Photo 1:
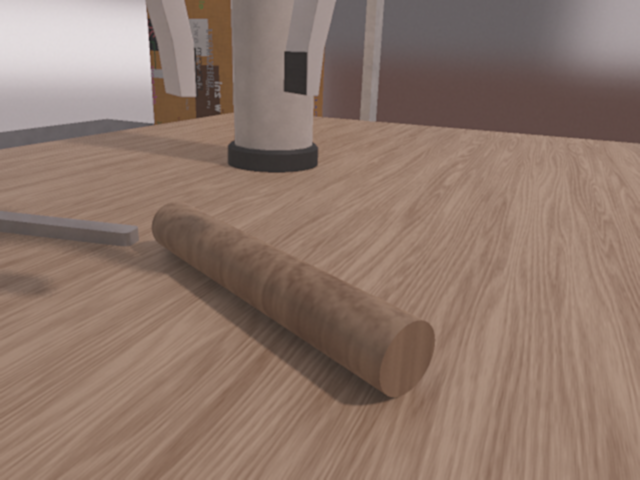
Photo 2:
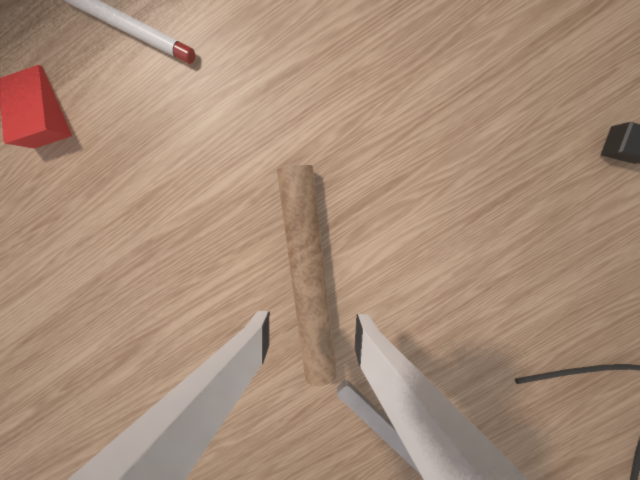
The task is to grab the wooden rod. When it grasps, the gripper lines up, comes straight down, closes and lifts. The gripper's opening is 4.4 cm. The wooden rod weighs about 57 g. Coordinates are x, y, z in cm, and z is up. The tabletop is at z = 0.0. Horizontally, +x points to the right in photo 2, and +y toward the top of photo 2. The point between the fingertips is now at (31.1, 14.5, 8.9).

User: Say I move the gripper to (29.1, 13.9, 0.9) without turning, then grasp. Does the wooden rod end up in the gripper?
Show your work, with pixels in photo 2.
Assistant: Open fingertips: (261, 287) and (316, 289)
Their height above the table: 0.9 cm
Way in: a finger hits the wooden rod at (316, 308).
Answer: No.

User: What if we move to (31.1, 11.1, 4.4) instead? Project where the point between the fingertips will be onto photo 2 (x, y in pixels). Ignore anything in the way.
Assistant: (313, 344)

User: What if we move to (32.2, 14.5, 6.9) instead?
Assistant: (331, 312)

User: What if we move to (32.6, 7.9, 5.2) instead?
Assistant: (336, 392)

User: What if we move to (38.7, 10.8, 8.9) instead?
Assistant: (453, 393)

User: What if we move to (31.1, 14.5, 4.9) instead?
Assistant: (313, 300)

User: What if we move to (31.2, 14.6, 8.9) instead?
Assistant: (314, 328)

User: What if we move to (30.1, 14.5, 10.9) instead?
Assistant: (288, 351)
